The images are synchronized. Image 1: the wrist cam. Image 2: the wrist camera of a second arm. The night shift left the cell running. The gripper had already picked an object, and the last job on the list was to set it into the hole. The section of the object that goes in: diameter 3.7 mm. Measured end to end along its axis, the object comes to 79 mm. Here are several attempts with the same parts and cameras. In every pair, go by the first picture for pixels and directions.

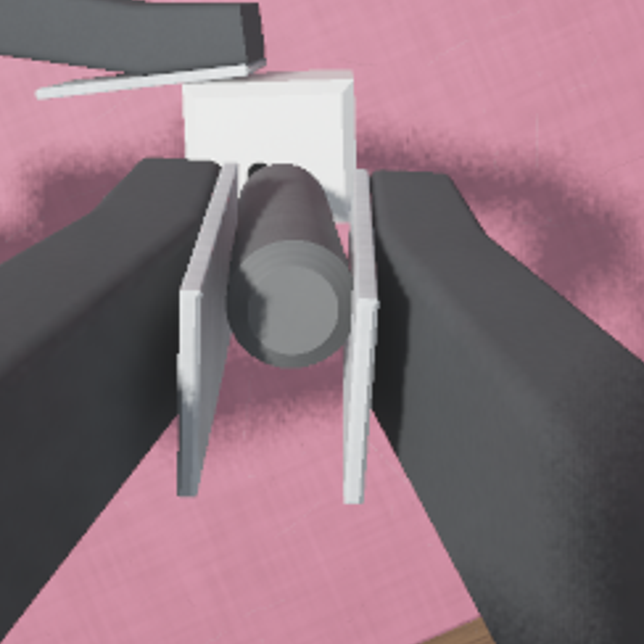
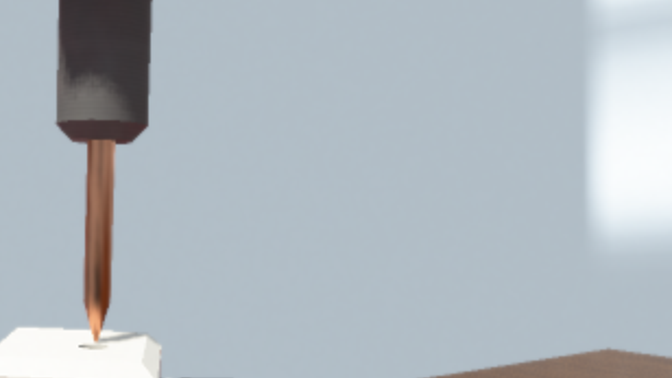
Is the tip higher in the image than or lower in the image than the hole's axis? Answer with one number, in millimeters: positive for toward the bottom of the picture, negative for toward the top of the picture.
-0.1

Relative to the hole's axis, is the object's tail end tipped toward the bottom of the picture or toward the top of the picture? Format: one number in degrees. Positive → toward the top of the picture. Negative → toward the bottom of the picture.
1
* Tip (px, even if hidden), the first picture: (278, 174)
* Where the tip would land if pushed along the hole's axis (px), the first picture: (279, 174)

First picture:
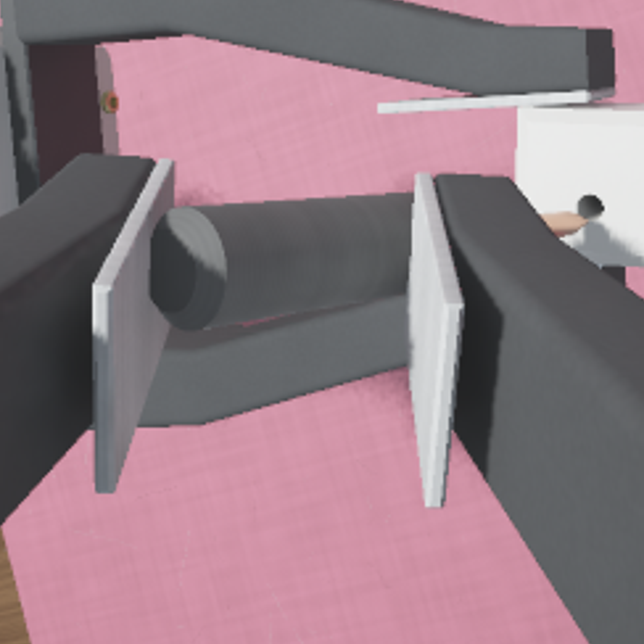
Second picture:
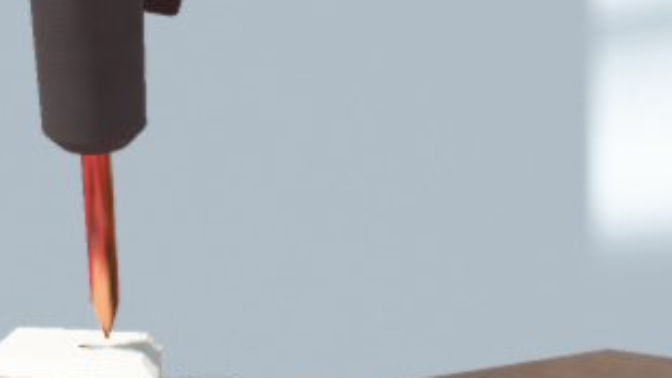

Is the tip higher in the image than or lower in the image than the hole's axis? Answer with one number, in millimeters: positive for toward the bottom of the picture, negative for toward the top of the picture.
1.8

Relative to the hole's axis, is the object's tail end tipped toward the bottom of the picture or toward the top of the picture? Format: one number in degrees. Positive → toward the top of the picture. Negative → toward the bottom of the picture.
3
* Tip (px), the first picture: (587, 221)
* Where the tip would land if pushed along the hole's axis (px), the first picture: (588, 219)
